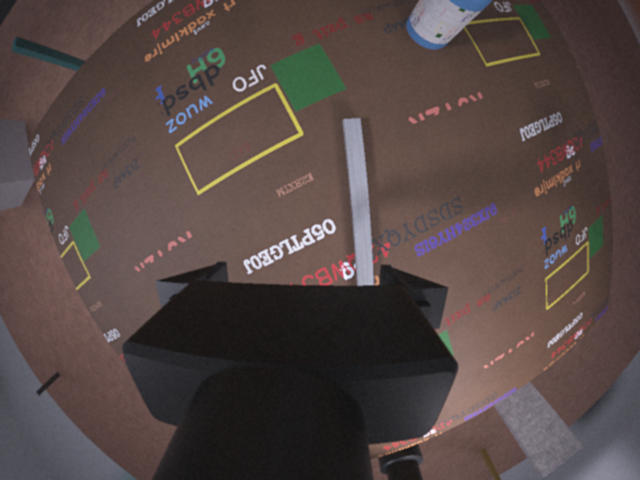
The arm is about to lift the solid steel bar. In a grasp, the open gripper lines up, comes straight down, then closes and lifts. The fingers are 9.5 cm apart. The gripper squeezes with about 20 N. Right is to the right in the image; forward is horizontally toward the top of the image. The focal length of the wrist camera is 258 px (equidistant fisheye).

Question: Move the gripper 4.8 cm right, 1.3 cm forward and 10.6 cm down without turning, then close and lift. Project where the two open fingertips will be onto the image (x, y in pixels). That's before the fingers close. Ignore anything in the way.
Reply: [309, 223] and [402, 224]

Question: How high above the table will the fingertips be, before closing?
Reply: 0.7 cm

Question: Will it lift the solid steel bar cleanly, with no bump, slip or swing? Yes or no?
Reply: Yes

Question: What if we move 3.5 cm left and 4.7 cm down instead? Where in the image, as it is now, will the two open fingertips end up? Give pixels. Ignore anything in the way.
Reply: [208, 251] and [322, 254]

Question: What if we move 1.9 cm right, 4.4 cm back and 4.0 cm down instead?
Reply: [272, 306] and [387, 307]

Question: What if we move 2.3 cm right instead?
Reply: [262, 274] and [413, 275]

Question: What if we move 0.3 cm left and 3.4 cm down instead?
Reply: [238, 257] and [365, 259]

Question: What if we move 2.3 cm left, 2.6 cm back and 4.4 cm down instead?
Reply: [223, 282] and [336, 286]

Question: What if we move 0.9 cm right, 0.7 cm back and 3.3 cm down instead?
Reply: [254, 266] and [381, 267]

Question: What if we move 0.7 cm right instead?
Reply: [238, 273] and [390, 275]
